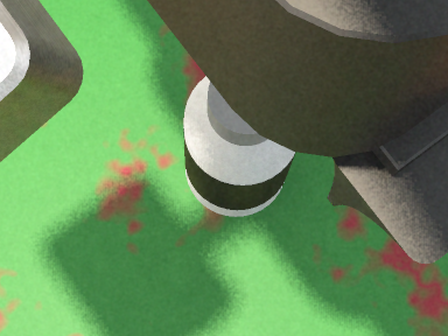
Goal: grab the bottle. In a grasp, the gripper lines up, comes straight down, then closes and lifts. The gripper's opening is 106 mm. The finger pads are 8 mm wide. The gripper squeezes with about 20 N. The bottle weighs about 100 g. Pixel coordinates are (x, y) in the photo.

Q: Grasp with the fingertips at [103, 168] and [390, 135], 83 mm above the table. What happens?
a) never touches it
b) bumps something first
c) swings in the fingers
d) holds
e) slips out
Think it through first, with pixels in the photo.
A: Way in: clear.
The fingers overlap it by 23 mm from their tips.
They meet a corner or a slope.
That's too steep for friction to hold.
Answer: e
